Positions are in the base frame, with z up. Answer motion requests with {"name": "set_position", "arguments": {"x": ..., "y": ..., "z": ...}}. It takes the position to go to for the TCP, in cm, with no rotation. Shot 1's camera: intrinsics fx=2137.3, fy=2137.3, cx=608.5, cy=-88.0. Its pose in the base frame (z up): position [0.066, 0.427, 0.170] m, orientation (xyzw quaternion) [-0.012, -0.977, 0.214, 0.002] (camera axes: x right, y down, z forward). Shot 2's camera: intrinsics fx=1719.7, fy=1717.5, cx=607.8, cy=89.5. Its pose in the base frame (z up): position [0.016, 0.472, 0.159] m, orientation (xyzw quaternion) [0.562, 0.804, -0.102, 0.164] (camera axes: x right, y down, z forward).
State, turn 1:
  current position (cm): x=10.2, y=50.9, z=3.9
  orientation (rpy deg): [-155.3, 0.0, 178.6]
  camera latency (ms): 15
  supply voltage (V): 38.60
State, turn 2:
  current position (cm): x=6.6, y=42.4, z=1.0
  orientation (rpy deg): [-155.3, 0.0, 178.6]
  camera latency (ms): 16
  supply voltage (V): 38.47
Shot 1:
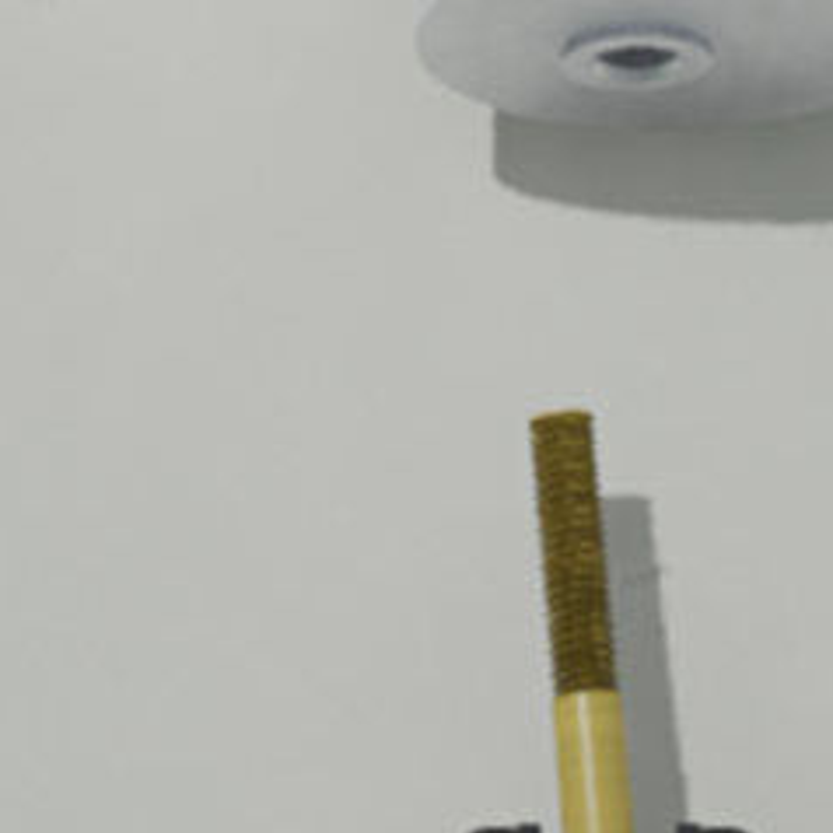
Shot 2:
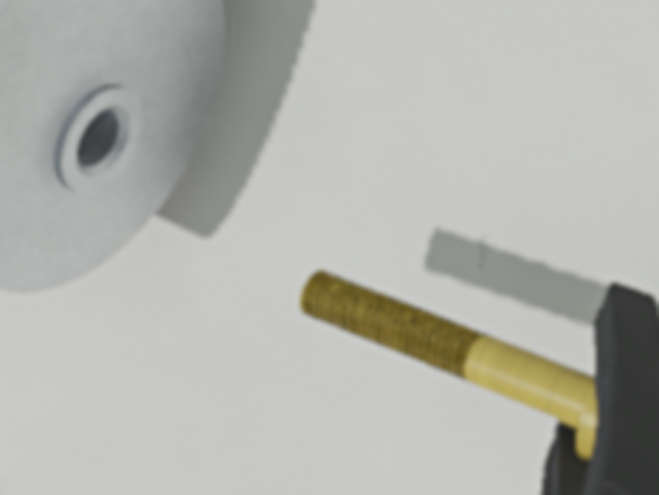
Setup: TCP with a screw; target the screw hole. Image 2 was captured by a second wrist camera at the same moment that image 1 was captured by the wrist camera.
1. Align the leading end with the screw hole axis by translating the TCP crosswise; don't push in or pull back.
{"name": "set_position", "arguments": {"x": 6.0, "y": 42.4, "z": 1.4}}
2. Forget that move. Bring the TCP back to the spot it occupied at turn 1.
{"name": "set_position", "arguments": {"x": 10.2, "y": 50.9, "z": 3.9}}
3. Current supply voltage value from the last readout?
38.47 V
